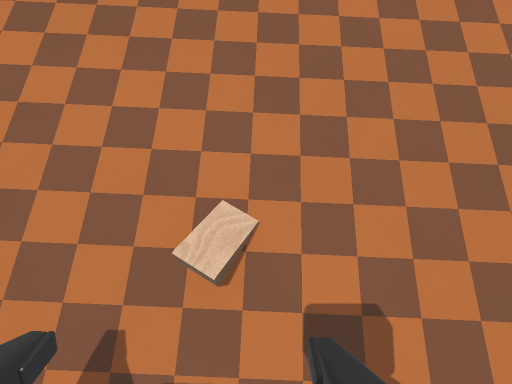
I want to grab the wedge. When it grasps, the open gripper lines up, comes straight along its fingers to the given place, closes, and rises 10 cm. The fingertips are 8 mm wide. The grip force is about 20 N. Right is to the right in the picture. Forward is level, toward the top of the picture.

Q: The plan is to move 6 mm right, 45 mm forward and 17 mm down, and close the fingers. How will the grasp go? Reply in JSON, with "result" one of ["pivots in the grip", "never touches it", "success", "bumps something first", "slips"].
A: {"result": "never touches it"}

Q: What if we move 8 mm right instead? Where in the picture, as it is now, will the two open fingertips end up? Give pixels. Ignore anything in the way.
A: (81, 340) and (331, 345)

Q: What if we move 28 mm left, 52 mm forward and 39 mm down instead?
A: (63, 229) and (235, 234)
